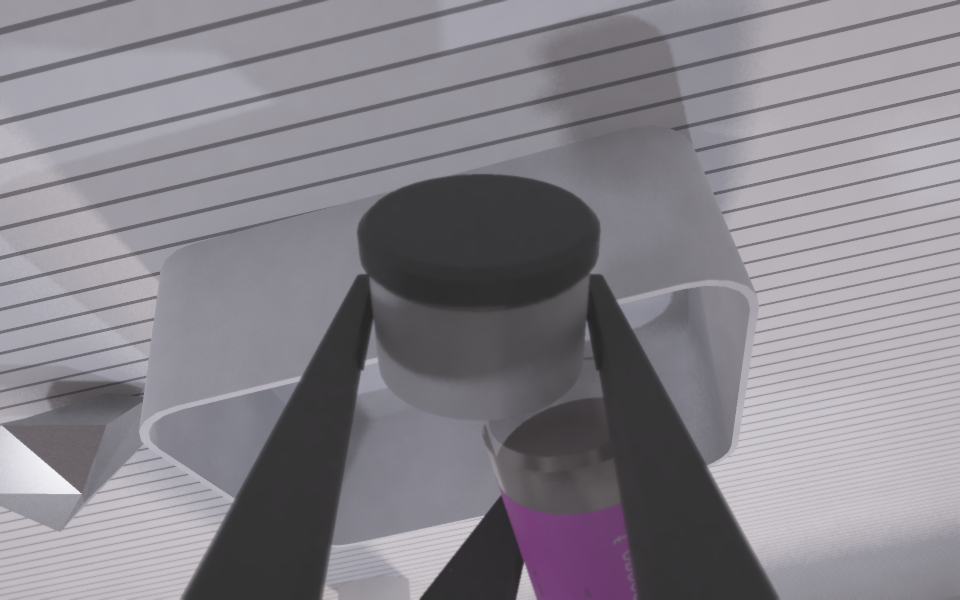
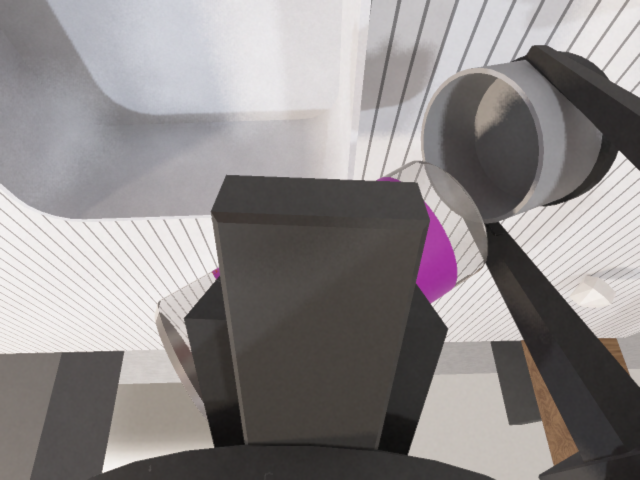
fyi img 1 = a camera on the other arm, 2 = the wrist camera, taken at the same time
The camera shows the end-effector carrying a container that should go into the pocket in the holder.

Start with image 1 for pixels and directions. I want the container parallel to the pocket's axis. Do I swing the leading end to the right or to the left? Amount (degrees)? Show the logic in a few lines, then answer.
Leading end at (568, 402)
50 mm back along its center line: (614, 574)
If it were straight, that would be at (559, 565)
The difference has a component of 54.3 px to the right
At about 4.19 px/mm, that's 54.3 / 4.19 = 13.0 mm
Its back end leans asin(13.0 / 50) = 15° that way, so its leading end points to the left
So: 15° right

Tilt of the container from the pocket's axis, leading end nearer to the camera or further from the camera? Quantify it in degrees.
4° further

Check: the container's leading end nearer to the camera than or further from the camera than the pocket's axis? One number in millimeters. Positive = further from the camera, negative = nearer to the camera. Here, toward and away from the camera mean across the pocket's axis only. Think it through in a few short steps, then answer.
Image 1: leading end at (568, 402), pocket at (480, 354)
Image 2: leading end at (443, 216), pocket at (472, 149)
Let g be the gap along the axis, d the offset away from image 1's camera, and s the offset to the right in image 1
s ≈ 18.8 mm
In image 1 it looks 10.3 mm out along the axis: 0.82 g - 0.57 d + 0.04 s = 10.3
In image 2 it looks 12.2 mm out along the axis: 0.69 g + 0.47 d + 0.56 s = 12.2
Solving: g = 7.0 mm, d = -6.7 mm
So: -6.7

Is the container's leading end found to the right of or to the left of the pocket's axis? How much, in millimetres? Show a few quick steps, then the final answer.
Leading end at (568, 402), pocket at (480, 354)
Gap along the axis ≈ 7.0 mm
Pushed straight in, it lands at (570, 375)
Its miss has a component of 89.9 px to the right
Scale that way ≈ 4.78 px/mm
Offset = 89.9 / 4.78 = 18.8 mm
So: 18.8 mm right
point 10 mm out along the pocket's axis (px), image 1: (481, 392)
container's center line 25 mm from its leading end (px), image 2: (377, 256)
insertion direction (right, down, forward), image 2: [0.87, -0.28, 0.42]
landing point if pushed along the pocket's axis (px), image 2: (460, 210)
